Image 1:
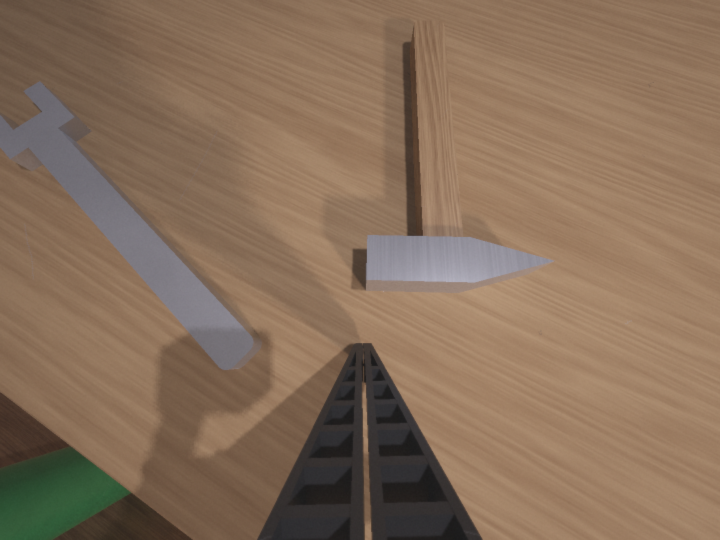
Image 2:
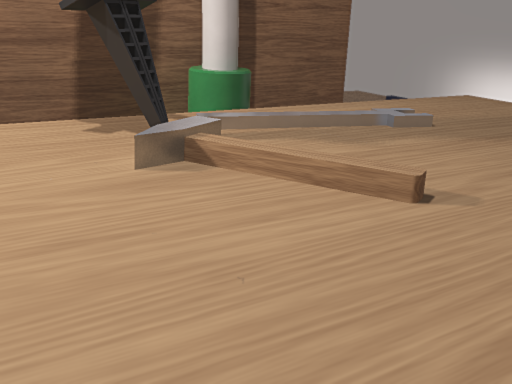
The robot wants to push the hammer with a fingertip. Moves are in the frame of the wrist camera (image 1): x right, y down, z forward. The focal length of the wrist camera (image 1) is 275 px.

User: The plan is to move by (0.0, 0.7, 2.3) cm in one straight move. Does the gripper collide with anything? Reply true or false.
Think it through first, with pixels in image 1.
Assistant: Path of the gripper's tip: (363, 353) to (363, 353)
Height above the table: 0.6 cm to -1.9 cm
After 0.4 cm, a finger hits the table at (364, 363).
Answer: true

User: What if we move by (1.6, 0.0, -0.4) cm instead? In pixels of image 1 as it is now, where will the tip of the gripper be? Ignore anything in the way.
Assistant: (395, 355)

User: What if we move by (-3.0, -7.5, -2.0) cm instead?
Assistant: (292, 191)
